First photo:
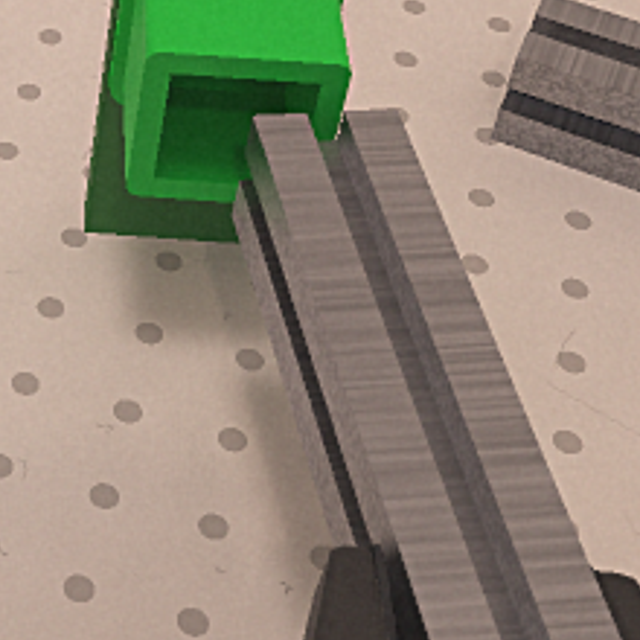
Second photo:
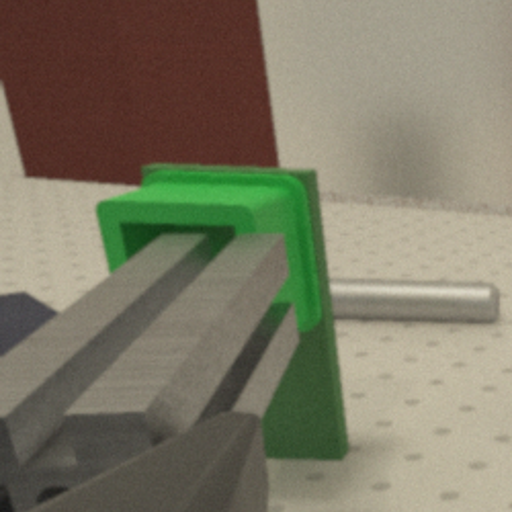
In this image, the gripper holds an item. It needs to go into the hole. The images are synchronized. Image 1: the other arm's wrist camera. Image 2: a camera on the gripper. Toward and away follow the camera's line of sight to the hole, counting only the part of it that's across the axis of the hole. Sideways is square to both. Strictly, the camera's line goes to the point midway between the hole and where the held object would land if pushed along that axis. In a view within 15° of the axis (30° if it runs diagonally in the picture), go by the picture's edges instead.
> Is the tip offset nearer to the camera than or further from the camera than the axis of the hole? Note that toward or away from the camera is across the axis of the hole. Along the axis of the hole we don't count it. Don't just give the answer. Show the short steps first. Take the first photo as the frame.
The first photo: tip at [312, 163], hole at [235, 132]
The second photo: tip at [233, 289], hole at [187, 280]
Let g be the gap along the axis, d the offset away from the first photo's camera, and s the offset to the right in the first photo
s ≈ 10.1 mm
In the first photo it looks 5.1 mm out along the axis: 0.7 g + 0.72 d - 0.02 s = 5.1
In the second photo it looks 5.1 mm across the axis (down is positive): 0.97 d + 0.25 s = 5.1
Solving: g = 4.8 mm, d = 2.7 mm
Final answer: Further

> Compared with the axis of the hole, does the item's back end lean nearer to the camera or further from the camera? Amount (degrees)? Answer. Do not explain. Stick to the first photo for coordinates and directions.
Further, 3°

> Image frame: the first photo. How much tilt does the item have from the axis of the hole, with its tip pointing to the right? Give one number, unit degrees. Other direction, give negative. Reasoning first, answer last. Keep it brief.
Tip at [312, 163]
50 mm back along its center line: [422, 467]
If it were straight, that would be at [355, 462]
The difference has a component of 67.6 px to the right
At about 8.68 px/mm, that's 67.6 / 8.68 = 7.8 mm
Its back end leans asin(7.8 / 50) = 9° that way, so its tip points to the left
Final answer: -9

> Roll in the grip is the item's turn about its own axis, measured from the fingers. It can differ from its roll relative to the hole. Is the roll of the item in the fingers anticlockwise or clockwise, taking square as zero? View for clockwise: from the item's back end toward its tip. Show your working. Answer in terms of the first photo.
Across its tip, its midline runs from [242, 167] to [382, 159]
Square in the fingers, that would run from [242, 165] to [382, 161]
So it's rolled about 2° anticlockwise
Final answer: Anticlockwise

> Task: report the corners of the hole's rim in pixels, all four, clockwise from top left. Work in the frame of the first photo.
[170, 73], [321, 83], [296, 188], [153, 178]

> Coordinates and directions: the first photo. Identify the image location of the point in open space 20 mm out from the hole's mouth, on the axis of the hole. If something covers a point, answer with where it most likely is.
[245, 237]

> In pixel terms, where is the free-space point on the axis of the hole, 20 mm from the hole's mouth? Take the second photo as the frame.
[133, 309]

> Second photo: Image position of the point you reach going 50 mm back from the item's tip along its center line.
[150, 392]

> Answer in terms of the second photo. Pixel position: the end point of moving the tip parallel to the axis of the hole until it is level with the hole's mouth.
[243, 282]

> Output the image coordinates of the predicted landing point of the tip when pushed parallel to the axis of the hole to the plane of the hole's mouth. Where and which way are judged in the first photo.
[309, 138]

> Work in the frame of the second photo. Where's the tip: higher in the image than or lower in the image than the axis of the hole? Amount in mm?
Lower, 5.4 mm

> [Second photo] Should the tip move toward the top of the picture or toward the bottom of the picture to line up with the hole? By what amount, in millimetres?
Up, 5.4 mm
